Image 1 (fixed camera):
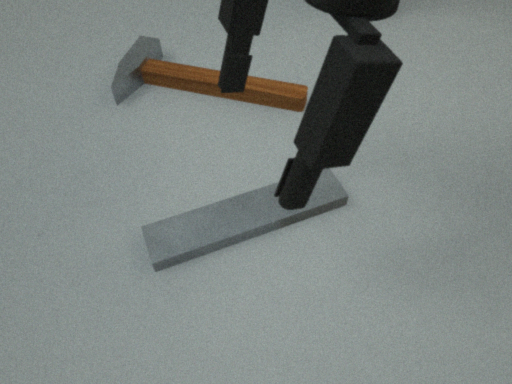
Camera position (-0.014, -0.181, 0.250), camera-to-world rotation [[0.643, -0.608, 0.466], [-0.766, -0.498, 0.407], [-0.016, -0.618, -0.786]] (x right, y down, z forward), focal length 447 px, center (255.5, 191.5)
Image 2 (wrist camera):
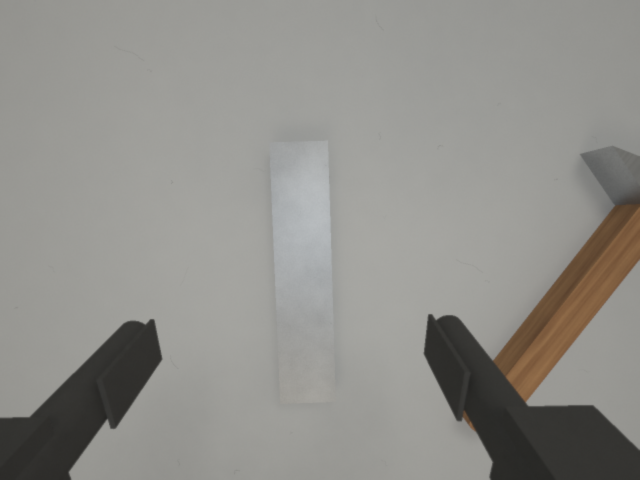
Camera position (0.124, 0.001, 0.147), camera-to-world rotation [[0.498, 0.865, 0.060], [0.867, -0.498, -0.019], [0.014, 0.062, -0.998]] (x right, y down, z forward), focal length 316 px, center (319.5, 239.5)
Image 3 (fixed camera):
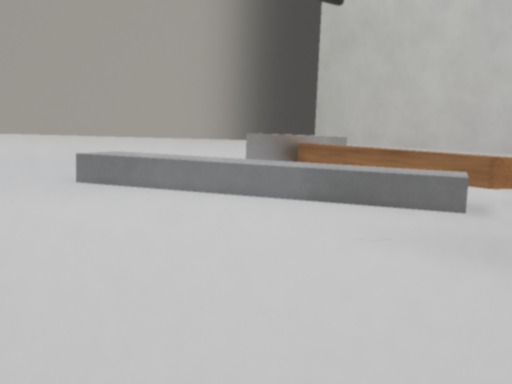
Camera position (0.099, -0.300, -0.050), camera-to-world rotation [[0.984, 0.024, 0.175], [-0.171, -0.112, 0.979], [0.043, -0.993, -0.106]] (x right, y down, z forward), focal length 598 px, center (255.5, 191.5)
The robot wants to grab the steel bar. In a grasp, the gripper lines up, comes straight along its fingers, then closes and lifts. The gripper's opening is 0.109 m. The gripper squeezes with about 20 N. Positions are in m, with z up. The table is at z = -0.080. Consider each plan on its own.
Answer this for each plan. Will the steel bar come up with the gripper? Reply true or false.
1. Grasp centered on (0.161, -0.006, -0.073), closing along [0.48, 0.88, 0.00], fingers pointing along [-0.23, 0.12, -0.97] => true
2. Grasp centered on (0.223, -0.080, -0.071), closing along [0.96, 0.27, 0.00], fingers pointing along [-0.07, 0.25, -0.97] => false
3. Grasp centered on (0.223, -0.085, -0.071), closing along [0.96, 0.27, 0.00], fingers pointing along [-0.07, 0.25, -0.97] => false
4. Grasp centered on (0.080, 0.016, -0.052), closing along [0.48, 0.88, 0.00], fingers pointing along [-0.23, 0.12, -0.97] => false
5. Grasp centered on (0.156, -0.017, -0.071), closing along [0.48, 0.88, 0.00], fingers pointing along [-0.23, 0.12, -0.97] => true
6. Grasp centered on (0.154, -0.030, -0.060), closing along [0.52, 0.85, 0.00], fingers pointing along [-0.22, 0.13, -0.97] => false
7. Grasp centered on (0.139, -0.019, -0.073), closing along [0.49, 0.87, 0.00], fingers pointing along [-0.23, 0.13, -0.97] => true
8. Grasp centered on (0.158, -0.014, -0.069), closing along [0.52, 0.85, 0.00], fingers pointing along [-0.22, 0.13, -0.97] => true
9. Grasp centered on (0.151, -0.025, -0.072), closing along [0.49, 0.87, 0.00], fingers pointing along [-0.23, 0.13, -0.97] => true
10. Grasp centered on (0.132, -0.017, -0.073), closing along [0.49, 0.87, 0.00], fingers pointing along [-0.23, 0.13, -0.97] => true
